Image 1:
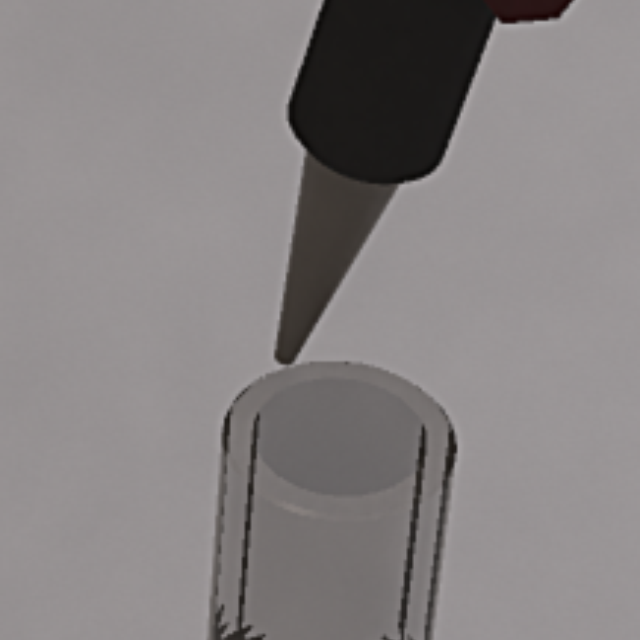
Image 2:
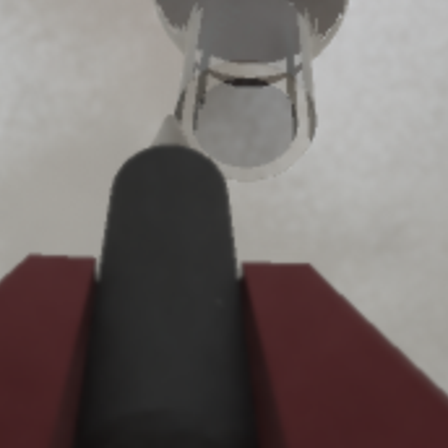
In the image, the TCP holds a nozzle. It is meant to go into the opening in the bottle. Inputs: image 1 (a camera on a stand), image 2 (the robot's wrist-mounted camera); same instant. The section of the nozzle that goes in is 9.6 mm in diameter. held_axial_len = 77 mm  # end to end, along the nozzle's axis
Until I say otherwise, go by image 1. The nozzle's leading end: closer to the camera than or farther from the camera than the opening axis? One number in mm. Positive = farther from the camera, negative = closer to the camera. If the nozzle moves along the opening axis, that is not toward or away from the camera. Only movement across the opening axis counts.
+9.3
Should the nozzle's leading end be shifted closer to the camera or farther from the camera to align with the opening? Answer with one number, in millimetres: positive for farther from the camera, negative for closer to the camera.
-9.3
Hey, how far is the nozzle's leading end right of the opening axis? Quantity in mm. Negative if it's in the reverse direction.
-5.5
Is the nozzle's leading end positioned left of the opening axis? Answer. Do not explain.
yes
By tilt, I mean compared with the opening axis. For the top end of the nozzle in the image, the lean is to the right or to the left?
right
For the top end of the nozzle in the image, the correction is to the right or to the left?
left
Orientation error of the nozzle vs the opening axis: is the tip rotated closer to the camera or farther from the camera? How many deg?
1° closer
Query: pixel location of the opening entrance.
(339, 436)
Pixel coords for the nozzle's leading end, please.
(284, 358)
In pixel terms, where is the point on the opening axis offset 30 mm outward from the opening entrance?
(366, 169)
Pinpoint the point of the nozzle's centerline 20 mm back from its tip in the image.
(345, 188)
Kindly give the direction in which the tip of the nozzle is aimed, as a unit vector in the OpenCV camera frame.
[-0.23, 0.72, 0.65]
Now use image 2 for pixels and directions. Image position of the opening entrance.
(245, 124)
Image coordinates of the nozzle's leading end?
(170, 120)
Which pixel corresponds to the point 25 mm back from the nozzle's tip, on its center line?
(169, 192)
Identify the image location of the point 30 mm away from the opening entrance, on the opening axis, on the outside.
(238, 253)
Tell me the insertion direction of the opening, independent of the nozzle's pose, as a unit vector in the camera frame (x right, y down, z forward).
[0.07, -0.38, 0.92]
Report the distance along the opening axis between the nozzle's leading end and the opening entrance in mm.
0.3 mm
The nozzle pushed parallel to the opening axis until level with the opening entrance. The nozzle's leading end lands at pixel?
(170, 119)
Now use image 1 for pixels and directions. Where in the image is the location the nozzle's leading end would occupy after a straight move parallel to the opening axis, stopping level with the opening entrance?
(284, 360)
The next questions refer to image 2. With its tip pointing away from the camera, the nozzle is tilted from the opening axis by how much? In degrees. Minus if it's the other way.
+11
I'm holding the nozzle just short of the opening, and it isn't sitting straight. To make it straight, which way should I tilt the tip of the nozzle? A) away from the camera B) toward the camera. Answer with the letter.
B
